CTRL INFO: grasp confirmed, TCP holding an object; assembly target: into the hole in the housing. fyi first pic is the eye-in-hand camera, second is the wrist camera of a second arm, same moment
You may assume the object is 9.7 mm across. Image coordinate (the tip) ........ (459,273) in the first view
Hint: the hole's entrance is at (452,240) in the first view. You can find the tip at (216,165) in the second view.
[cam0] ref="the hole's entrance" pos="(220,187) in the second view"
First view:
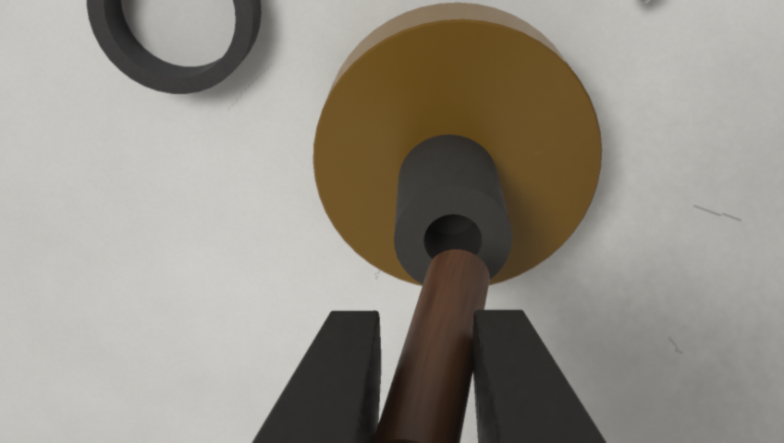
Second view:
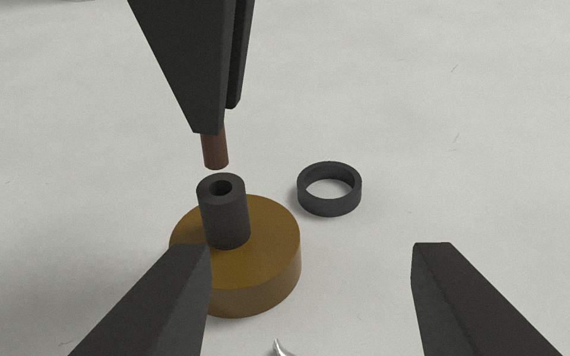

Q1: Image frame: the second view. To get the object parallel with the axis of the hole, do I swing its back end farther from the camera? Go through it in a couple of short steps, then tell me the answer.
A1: If it were straight, the object would be seen about 52° from end-on
It's seen about 62° from end-on
Its back end leans 62 - 52 = 10° farther from the camera, so its tip points closer to the camera
Answer: No
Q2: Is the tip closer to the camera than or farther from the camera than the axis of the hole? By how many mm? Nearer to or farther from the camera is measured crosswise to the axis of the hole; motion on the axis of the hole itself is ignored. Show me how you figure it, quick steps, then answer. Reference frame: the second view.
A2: The second view: tip at (216,165), hole at (220,187)
The first view: tip at (459,273), hole at (452,240)
Let g be the gap along the axis, d the offset away from the second view's camera, and s the offset to the right in the second view
s ≈ 0.1 mm
In the second view it looks 9.0 mm out along the axis: 0.76 g + 0.65 d = 9.0
In the first view it looks 0.6 mm across the axis (right is positive): -0.92 d - 0.39 s = 0.6
Solving: g = 12.4 mm, d = -0.7 mm
Answer: Closer, 0.7 mm
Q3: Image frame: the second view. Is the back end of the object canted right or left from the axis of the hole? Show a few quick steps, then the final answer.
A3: Tip at (216,165)
10 mm back along its center line: (213,142)
If it were straight, that would be at (213,145)
The difference has a component of 0.8 px right
At about 2.62 px/mm, that's 0.8 / 2.62 = 0.3 mm
Its back end leans asin(0.3 / 10) = 2° that way, so its tip points left
Answer: Right
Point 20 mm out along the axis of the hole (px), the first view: (457,301)
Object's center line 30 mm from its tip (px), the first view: (427,401)
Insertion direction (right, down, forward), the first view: [0.03, -0.42, 0.91]
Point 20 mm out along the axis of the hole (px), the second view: (213,149)
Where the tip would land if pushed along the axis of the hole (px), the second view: (220,188)
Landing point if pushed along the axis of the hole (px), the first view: (455,238)
